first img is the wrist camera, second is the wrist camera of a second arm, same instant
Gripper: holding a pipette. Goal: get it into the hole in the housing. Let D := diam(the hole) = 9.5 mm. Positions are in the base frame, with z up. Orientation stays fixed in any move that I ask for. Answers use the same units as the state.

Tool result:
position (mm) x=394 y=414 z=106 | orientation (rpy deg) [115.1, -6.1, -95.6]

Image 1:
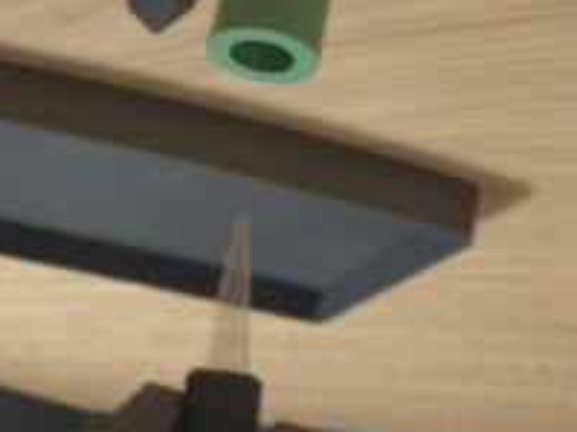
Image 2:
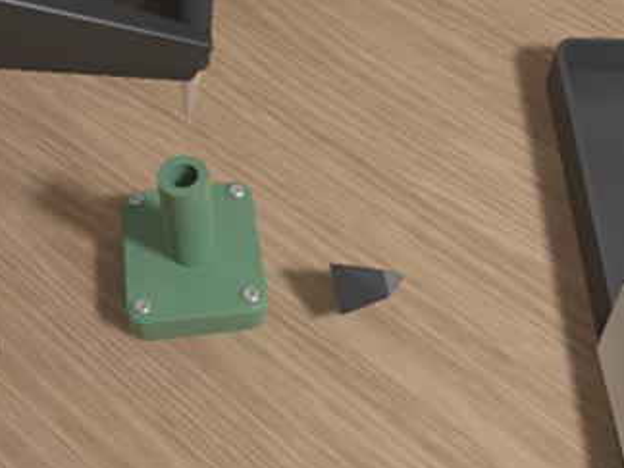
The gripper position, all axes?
x=394 y=414 z=106

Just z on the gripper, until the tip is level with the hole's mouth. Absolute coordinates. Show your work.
Now at x=394 y=414 z=106
Move by x=0 y=0 z=-22
x: 394 + 0 = 394
y: 414 + 0 = 414
z: 106 - 22 = 84
So: x=394 y=414 z=84

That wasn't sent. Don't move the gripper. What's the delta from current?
x=0 y=0 z=0
